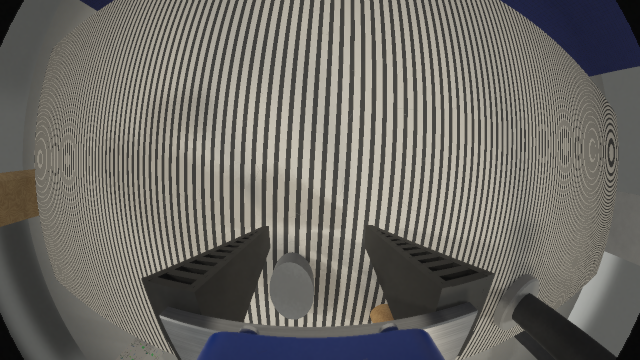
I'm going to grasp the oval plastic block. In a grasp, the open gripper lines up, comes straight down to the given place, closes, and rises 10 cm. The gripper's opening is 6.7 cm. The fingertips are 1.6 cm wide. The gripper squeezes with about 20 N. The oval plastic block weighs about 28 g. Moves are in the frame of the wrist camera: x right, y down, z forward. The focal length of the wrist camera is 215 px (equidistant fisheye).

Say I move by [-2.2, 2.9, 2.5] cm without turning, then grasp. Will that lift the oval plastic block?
Yes

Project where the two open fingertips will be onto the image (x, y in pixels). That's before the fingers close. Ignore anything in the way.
[253, 260] and [331, 261]

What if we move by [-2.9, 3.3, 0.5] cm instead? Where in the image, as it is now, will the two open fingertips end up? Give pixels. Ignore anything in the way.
[237, 272] and [322, 276]

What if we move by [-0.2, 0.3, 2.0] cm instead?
[273, 233] and [357, 232]
